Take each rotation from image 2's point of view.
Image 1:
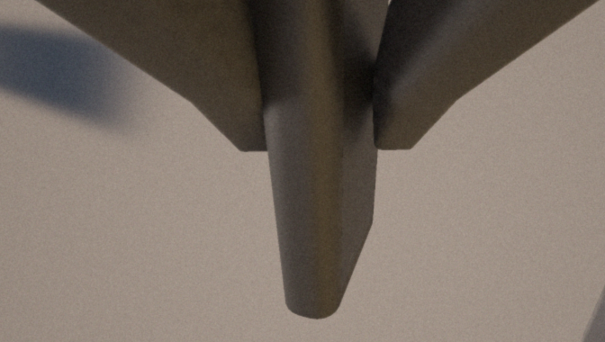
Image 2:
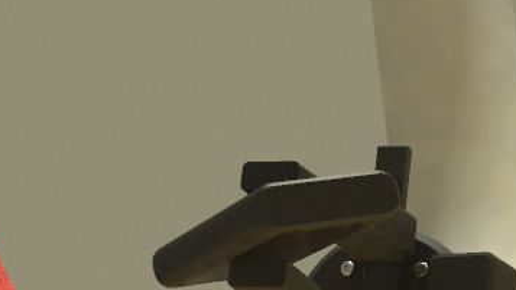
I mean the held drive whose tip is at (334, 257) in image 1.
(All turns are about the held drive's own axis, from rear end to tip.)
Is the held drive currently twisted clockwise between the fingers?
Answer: no
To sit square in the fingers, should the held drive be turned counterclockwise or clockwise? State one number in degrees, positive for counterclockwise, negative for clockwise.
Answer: -20
